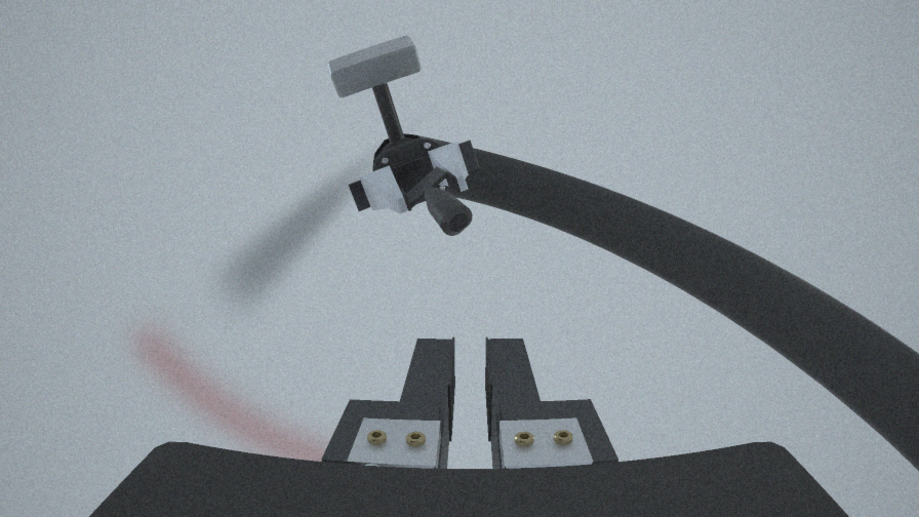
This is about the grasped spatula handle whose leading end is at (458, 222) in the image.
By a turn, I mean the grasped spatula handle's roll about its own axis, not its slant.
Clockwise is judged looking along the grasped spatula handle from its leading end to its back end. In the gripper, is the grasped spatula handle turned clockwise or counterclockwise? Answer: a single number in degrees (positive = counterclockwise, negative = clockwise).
21.9
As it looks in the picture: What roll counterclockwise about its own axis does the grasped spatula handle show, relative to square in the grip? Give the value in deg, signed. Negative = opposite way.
21.9
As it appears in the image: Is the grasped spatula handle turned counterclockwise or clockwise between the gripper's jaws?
Counterclockwise
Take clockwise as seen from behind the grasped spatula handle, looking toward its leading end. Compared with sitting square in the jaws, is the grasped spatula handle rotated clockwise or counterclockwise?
Clockwise
